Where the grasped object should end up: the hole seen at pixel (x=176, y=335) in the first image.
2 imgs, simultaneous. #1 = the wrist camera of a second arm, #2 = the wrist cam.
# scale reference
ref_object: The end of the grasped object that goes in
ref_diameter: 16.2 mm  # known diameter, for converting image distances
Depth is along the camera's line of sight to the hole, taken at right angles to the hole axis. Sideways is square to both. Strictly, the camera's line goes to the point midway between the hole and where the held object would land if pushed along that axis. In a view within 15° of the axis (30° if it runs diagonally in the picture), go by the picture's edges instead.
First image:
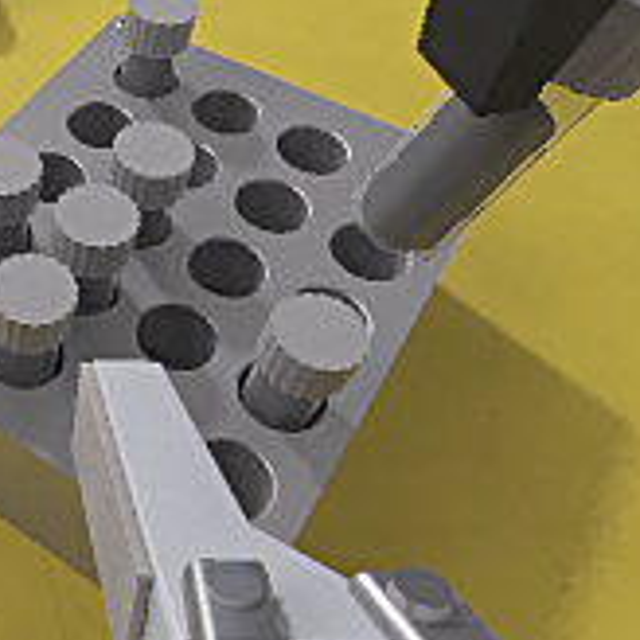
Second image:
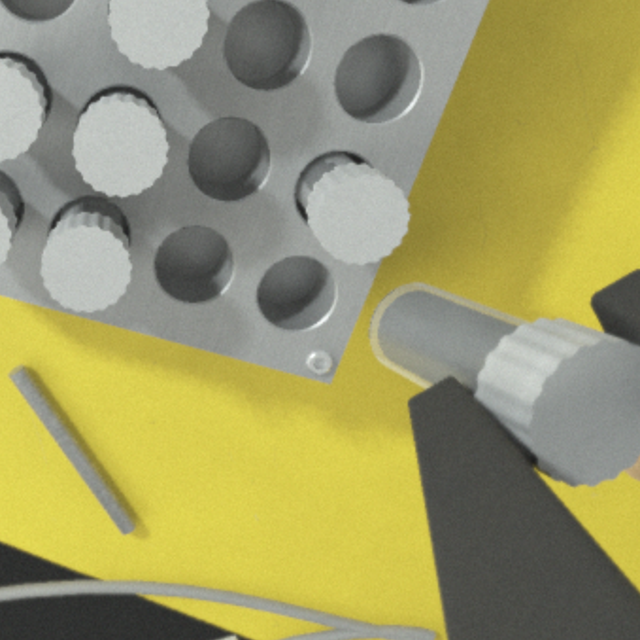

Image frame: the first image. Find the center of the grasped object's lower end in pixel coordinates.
[392, 226]
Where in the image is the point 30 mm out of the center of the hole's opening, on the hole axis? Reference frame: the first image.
[206, 260]
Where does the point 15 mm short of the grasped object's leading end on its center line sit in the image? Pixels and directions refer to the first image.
[455, 162]
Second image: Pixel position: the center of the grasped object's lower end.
[408, 326]
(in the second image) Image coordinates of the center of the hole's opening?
[229, 161]
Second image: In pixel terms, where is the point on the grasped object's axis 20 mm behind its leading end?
[473, 356]
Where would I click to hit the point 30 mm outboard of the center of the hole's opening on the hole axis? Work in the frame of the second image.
[245, 189]
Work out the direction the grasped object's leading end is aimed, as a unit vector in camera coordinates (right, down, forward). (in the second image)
[-0.22, -0.26, 0.94]
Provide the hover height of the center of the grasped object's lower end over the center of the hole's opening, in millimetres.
68.7
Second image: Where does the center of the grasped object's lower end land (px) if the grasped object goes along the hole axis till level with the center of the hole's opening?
[326, 225]
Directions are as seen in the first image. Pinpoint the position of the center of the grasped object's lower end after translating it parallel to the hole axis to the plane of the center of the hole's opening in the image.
[269, 420]
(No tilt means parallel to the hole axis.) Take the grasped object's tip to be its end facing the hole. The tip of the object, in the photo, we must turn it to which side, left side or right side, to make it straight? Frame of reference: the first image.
right
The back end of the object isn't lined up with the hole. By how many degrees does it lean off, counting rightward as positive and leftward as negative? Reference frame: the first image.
+11°
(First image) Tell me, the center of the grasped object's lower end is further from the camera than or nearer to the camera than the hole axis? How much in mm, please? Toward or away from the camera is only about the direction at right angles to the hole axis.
11.3 mm nearer
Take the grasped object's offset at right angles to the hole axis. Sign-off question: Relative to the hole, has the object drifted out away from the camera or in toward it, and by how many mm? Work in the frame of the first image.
In toward the camera, 11.3 mm
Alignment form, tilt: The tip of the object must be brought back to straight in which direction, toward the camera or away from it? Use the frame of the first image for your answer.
The tip must be brought back 9° away from the camera.
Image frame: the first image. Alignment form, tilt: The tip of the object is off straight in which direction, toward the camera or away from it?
The tip is off straight by 9° toward the camera.
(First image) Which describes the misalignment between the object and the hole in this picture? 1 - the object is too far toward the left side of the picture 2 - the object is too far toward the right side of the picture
2
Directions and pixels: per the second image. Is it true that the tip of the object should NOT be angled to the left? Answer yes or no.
yes
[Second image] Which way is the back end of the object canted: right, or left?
It's canted right.
